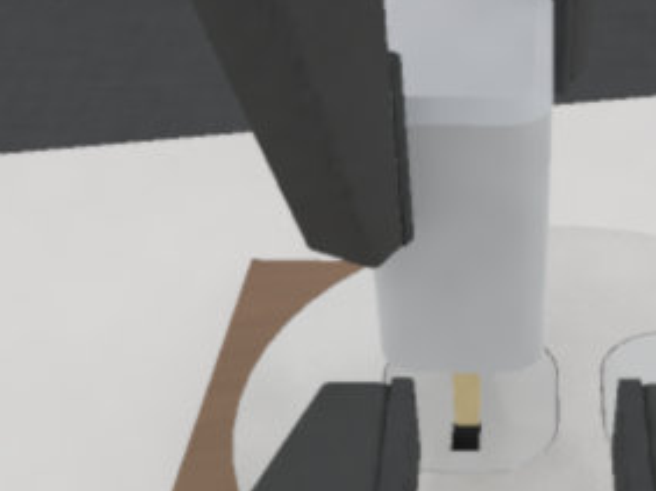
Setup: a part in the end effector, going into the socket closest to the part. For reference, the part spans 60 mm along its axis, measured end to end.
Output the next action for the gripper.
It's lined up and straight, so guide it straight in.
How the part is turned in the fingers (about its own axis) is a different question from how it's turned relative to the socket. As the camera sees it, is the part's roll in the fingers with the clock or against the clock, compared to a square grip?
against the clock
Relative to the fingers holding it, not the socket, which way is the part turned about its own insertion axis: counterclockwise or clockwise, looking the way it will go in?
Counterclockwise
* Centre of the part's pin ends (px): [471, 372]
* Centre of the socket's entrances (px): [469, 395]
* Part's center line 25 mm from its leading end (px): [467, 251]
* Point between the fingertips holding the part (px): [463, 153]
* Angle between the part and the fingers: 0.0 degrees
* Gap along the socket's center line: 5 mm
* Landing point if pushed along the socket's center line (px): [471, 395]
